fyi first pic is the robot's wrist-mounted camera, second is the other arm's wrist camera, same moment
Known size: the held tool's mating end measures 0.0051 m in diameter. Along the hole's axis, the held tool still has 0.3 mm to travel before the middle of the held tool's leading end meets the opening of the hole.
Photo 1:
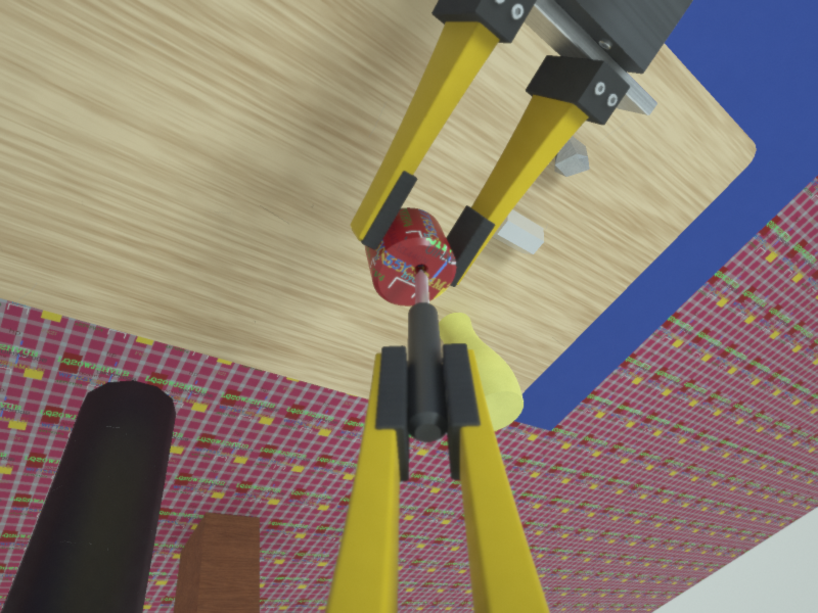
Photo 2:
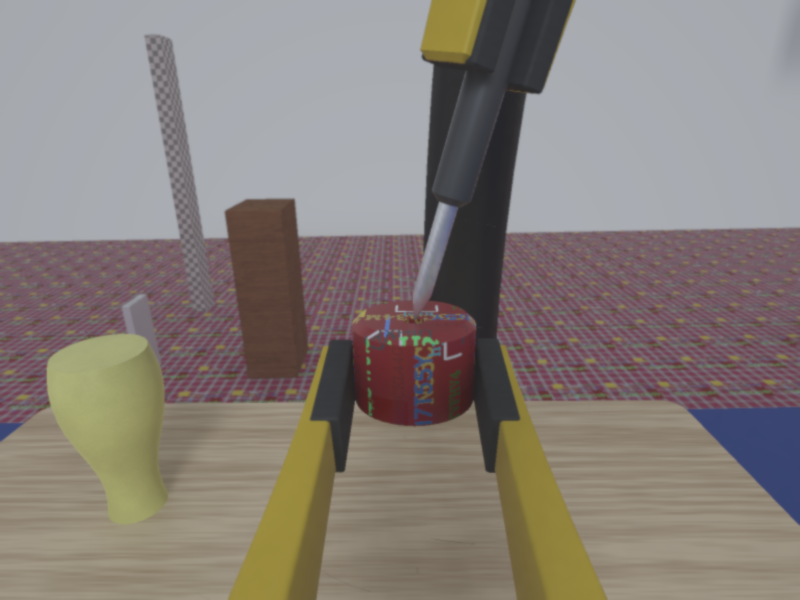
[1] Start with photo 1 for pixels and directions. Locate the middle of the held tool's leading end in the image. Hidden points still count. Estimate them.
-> [420, 270]
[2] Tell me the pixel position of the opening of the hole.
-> [420, 270]
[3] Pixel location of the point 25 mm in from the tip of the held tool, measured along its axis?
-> [422, 300]
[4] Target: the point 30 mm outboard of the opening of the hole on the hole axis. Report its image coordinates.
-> [438, 319]
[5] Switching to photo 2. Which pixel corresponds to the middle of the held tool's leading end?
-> [414, 319]
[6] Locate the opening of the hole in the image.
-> [414, 319]
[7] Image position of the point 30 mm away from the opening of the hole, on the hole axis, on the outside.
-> [413, 211]
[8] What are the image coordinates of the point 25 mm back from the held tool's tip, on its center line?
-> [440, 233]
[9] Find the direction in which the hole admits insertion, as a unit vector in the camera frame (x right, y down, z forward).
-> [0.02, 0.96, 0.28]
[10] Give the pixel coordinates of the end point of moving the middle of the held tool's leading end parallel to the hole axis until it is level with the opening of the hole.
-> [414, 319]
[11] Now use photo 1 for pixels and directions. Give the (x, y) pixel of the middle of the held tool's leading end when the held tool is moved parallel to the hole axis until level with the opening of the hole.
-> [420, 269]
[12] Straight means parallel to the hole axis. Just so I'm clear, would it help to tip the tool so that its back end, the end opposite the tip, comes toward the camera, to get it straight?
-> No
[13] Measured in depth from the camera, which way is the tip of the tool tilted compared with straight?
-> Away from the camera
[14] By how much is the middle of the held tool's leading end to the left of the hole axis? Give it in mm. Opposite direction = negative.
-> 0.0
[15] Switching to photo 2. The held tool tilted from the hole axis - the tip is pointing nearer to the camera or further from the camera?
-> Further
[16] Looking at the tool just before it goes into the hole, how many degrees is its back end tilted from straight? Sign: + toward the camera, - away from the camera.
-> +3°
